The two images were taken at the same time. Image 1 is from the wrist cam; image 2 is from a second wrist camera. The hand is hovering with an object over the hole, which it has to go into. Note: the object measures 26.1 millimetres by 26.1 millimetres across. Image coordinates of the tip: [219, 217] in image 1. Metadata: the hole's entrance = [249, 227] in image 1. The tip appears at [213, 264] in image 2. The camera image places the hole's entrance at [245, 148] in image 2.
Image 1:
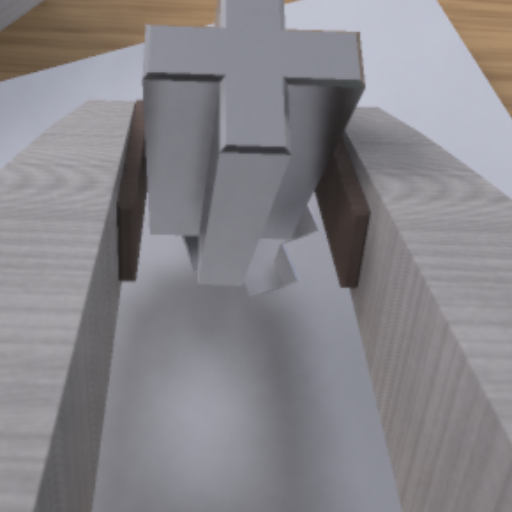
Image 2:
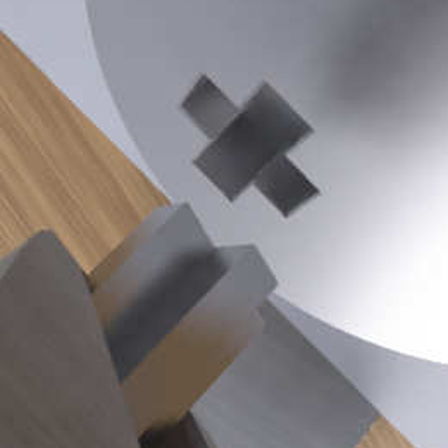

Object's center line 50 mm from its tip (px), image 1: [248, 78]
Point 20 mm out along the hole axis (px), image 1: [259, 191]
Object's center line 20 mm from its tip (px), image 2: [136, 344]
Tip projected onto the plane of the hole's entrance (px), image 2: [295, 177]
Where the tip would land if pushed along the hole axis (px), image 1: [213, 256]
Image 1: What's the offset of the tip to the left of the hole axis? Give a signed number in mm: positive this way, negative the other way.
+6
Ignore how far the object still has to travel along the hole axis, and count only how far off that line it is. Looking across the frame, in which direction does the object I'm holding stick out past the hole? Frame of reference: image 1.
To the left.
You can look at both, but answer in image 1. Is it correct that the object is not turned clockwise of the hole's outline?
No
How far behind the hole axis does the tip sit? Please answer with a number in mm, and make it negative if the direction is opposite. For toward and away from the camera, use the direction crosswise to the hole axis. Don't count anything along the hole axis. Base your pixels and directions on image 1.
-9
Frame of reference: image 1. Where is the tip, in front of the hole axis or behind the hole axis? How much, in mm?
In front, 9 mm
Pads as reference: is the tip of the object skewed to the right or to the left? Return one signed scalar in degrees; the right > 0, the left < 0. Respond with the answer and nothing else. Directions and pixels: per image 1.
-1.2
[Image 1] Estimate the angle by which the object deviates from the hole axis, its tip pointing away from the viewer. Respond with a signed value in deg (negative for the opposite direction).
+0.4
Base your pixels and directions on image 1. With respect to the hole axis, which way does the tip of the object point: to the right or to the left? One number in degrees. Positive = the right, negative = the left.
-0.9
